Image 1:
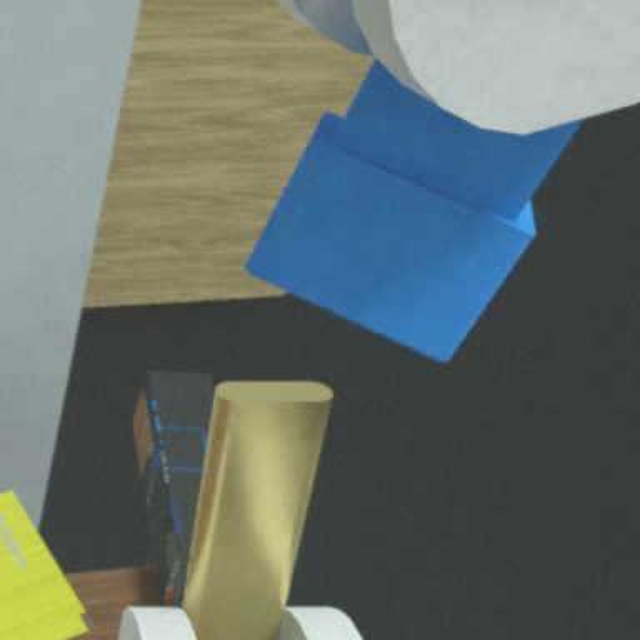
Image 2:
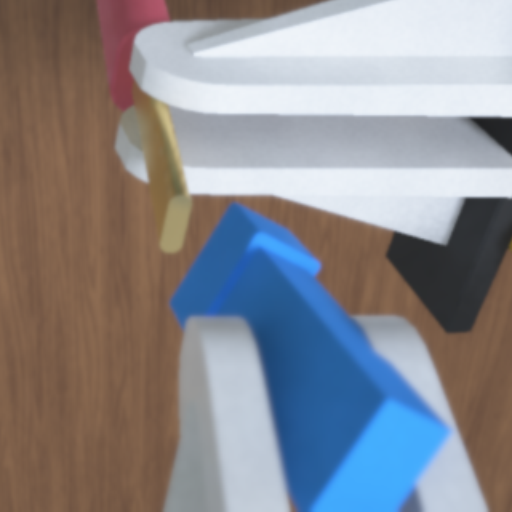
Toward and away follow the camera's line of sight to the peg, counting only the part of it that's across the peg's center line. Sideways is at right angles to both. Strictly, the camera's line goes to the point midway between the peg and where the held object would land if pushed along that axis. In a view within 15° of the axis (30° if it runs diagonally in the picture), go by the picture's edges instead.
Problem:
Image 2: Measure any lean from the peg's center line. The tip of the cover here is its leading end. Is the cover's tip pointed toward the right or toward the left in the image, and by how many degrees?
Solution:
Toward the left, 9°
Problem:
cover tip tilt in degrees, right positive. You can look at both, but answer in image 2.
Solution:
-9
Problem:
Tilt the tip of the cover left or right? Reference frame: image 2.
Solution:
Right
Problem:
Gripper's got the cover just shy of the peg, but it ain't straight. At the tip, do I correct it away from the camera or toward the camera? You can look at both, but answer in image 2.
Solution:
Toward
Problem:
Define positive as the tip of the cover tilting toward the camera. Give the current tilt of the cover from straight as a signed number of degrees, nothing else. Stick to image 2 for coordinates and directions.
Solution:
-14
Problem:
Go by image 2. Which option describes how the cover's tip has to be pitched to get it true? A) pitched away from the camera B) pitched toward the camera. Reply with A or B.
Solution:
B
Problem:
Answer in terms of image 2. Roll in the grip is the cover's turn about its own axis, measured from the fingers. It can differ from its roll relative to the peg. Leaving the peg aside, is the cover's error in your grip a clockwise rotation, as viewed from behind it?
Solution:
Yes
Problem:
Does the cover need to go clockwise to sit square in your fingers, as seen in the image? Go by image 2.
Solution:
No
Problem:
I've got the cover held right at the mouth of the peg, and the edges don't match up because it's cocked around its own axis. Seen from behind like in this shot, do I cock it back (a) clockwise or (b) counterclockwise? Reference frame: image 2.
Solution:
b
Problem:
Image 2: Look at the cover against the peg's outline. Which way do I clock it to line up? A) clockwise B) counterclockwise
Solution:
B
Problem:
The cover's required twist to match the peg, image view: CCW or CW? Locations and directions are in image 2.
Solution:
CCW
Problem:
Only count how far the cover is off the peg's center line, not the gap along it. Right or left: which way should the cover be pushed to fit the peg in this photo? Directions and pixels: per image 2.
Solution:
It should be pushed to the left.
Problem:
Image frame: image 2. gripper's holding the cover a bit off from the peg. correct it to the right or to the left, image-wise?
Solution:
to the left
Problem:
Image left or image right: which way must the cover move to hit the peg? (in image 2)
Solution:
Image left
